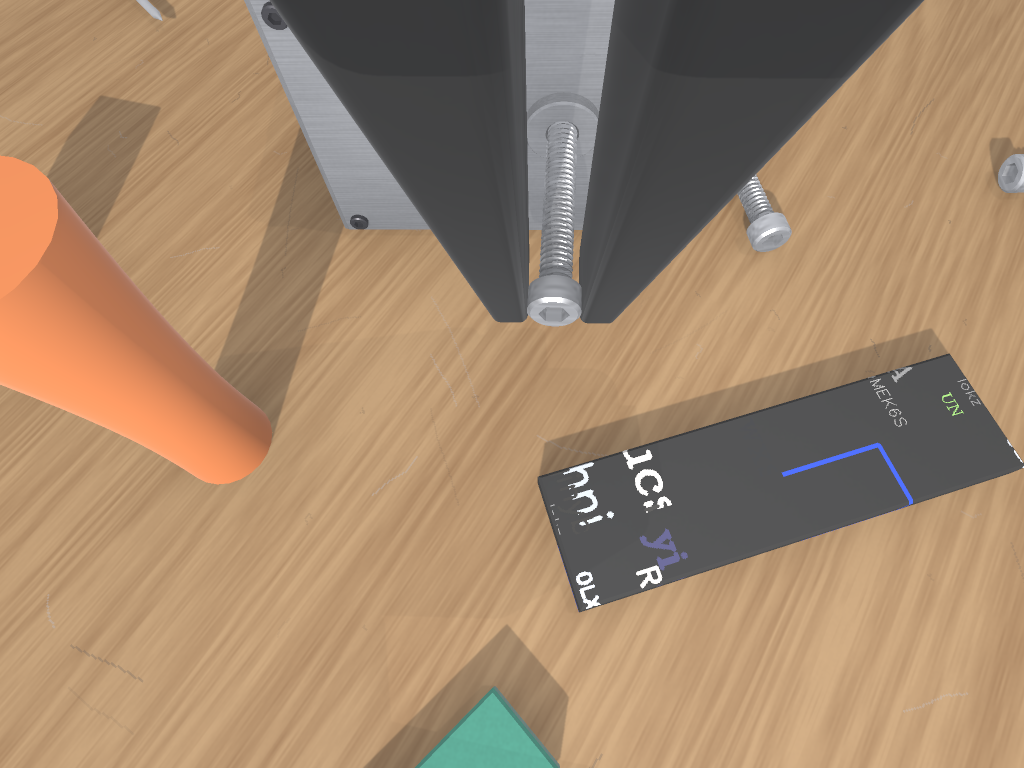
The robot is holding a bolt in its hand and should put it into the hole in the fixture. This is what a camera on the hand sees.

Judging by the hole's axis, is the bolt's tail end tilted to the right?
No

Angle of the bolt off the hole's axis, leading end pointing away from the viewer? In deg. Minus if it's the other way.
0

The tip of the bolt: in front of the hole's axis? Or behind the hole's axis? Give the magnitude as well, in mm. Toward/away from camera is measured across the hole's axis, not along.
0.9 mm in front

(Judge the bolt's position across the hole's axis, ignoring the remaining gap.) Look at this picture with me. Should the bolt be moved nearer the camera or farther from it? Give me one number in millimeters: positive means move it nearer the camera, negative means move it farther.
-0.9 mm
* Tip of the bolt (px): [562, 131]
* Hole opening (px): [562, 134]
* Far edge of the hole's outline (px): [562, 147]
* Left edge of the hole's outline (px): [545, 135]
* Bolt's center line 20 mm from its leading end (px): [558, 212]
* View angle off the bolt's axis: 44 degrees
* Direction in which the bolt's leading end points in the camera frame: [0.07, -0.91, 0.42]
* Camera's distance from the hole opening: 13.2 cm
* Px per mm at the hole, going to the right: 5.0
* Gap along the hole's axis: 0.3 mm
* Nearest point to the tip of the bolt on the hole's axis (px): [562, 135]
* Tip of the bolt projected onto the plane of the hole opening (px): [562, 130]
